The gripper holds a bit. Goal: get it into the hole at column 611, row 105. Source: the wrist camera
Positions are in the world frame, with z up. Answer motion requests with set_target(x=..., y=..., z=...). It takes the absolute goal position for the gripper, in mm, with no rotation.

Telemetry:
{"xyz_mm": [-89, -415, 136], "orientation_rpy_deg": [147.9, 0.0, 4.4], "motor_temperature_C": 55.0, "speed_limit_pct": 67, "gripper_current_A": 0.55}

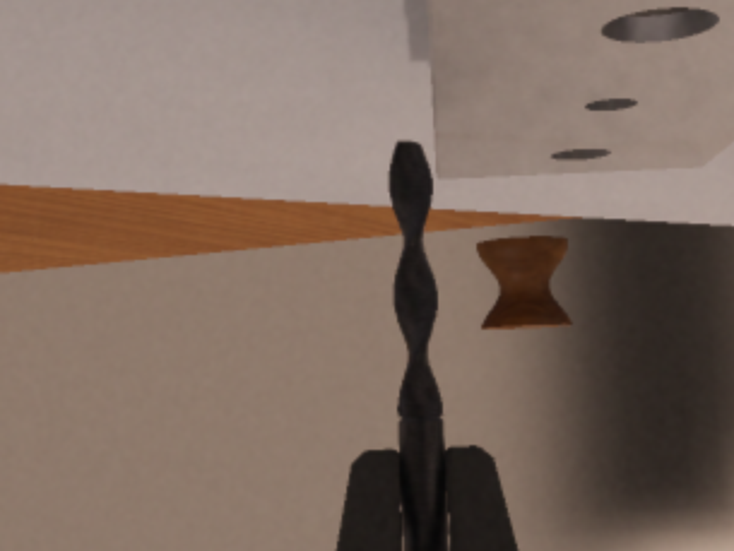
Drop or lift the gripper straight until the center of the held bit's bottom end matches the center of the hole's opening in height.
set_target(x=-89, y=-415, z=135)

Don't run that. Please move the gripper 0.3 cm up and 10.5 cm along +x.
set_target(x=16, y=-415, z=139)
